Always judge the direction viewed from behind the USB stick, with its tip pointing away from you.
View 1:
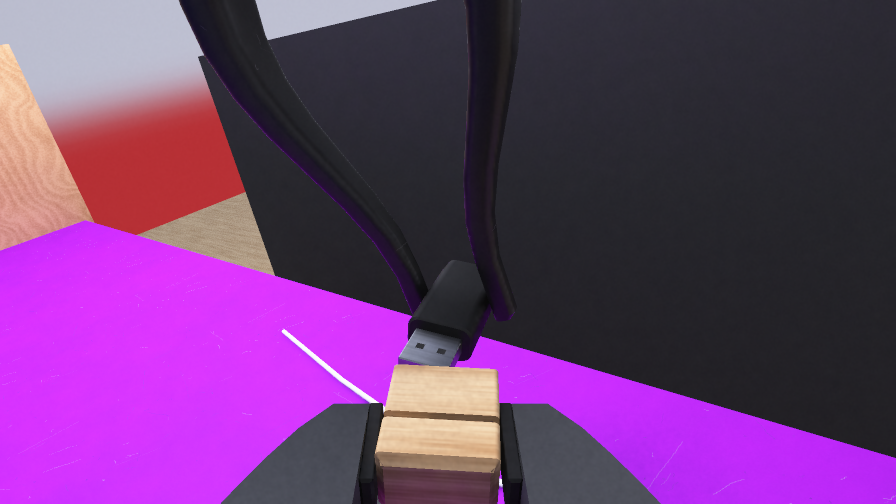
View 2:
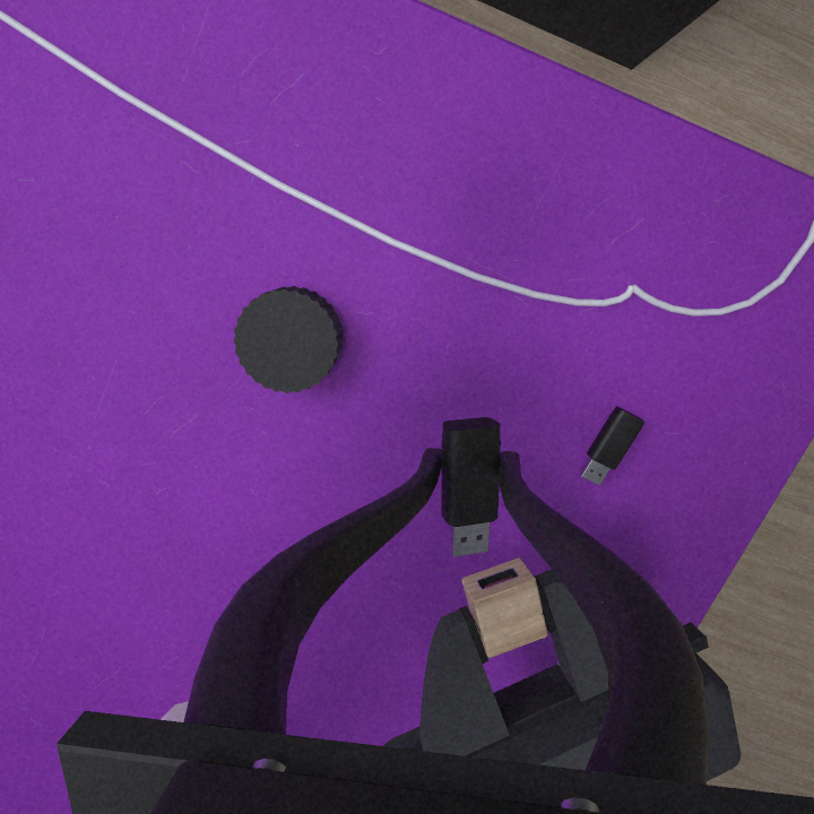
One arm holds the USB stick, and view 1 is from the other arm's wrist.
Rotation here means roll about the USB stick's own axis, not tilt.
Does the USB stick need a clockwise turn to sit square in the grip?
yes
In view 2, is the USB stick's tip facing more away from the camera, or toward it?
away
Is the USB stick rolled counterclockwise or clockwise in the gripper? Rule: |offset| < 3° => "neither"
counterclockwise
